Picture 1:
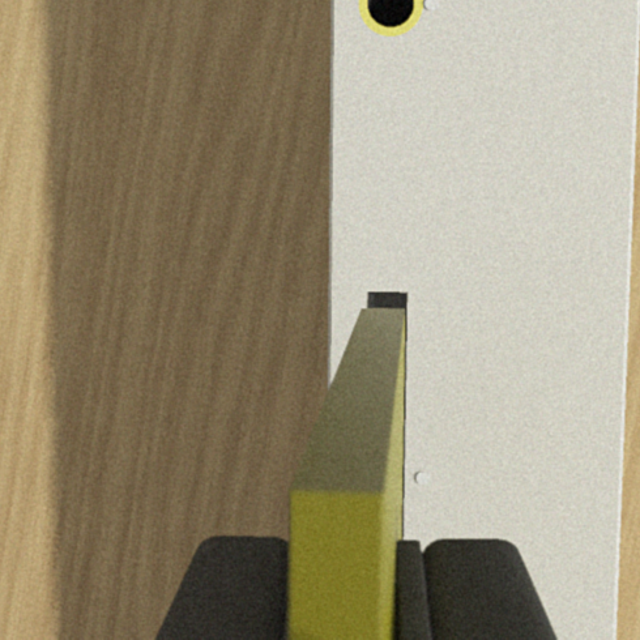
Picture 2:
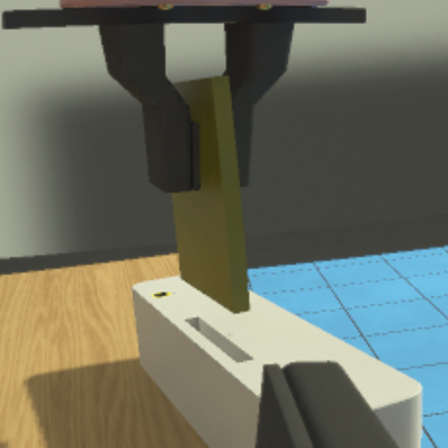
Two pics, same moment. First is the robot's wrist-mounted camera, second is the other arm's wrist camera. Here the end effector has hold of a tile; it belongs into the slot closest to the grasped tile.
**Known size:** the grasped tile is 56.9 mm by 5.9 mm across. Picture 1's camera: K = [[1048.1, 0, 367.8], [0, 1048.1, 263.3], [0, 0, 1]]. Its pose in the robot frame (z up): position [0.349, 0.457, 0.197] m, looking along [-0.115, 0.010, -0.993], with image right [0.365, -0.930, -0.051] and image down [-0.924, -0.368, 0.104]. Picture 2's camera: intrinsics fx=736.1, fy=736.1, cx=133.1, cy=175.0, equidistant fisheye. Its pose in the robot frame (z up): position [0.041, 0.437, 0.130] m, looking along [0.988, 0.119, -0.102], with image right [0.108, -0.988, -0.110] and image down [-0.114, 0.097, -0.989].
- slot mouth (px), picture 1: [383, 476]
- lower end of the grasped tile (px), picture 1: [380, 513]
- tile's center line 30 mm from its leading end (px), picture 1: [369, 606]
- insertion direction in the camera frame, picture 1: [0.05, -0.10, 0.99]
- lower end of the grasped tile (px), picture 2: [212, 293]
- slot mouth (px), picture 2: [216, 337]
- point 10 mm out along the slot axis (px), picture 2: [213, 312]
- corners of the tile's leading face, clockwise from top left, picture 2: [180, 279], [194, 276], [250, 311], [233, 314]
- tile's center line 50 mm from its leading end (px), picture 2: [199, 157]
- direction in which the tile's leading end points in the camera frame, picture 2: [0.11, 0.99, 0.10]
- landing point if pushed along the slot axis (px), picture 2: [216, 337]
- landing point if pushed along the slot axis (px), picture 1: [384, 475]

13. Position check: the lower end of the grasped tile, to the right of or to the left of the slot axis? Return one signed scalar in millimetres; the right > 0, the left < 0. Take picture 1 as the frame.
0.1

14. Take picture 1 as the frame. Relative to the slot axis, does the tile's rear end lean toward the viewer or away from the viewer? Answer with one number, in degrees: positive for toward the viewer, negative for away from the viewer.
0.0

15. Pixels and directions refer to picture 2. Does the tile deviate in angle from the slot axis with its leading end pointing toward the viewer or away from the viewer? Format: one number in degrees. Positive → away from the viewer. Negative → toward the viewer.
0.0
